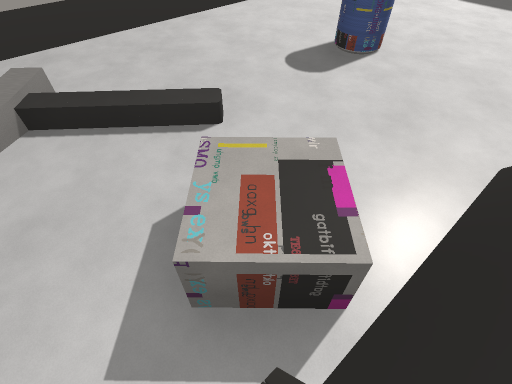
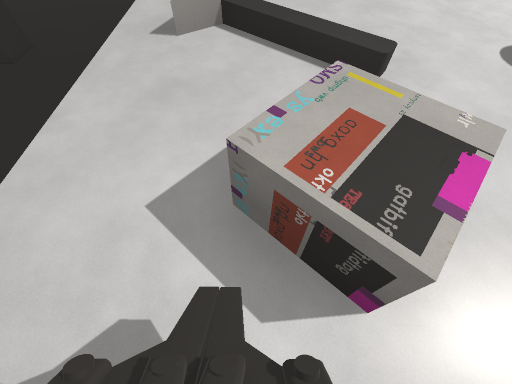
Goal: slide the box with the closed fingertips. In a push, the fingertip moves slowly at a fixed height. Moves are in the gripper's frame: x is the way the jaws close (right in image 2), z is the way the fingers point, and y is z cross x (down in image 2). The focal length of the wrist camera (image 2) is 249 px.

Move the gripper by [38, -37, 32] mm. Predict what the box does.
It slides along with almost no turn.

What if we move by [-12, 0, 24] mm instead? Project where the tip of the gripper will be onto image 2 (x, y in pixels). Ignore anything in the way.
[198, 284]

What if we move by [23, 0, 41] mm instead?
[277, 269]
